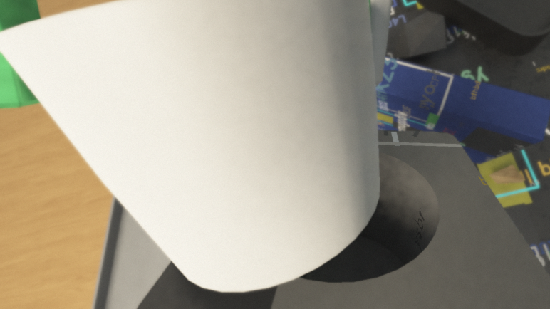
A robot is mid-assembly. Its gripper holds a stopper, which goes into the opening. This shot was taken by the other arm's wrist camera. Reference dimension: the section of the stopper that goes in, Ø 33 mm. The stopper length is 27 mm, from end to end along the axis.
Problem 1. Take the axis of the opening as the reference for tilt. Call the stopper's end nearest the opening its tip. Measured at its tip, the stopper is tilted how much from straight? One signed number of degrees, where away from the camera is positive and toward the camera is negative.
-3°

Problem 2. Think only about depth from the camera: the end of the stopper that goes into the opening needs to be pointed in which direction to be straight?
Away from the camera

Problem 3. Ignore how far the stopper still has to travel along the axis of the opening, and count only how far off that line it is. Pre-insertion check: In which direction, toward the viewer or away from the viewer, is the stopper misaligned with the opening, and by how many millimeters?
Toward the viewer, 4 mm

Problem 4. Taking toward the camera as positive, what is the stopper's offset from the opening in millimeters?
4 mm

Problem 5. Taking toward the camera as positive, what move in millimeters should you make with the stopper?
-4 mm

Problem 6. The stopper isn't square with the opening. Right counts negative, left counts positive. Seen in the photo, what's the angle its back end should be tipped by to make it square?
-11°

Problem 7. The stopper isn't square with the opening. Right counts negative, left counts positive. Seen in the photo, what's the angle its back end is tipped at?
11°

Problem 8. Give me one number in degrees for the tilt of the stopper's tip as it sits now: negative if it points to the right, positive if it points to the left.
-11°

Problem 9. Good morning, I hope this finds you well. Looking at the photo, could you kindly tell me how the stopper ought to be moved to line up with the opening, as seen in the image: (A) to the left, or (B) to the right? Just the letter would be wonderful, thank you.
B

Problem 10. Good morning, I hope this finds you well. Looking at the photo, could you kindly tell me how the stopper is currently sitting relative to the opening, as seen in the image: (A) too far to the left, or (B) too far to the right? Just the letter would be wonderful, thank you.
A

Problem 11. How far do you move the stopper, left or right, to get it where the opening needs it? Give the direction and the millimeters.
9 mm right
